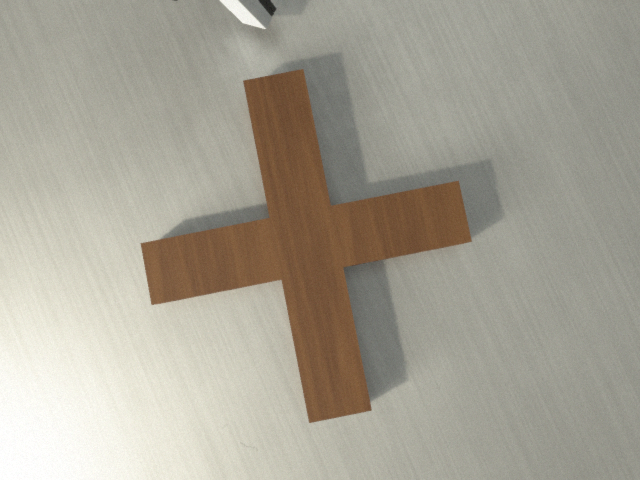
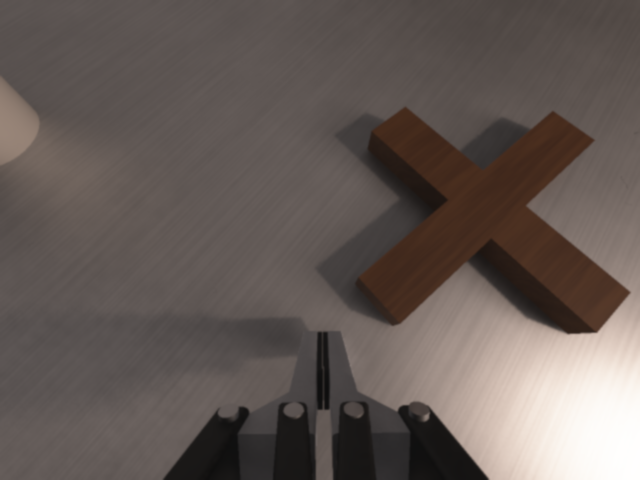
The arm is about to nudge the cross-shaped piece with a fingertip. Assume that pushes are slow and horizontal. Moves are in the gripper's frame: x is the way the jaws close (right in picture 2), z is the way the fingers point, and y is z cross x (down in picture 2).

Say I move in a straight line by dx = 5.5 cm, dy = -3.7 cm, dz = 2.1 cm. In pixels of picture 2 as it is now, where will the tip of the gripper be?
[446, 242]

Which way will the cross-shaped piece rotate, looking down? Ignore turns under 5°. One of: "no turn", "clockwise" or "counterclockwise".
no turn

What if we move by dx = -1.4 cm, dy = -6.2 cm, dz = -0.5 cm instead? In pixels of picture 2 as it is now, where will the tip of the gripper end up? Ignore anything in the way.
[278, 186]

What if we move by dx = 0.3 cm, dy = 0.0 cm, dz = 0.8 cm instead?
[329, 337]

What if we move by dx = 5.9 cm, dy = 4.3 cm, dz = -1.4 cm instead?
[485, 473]
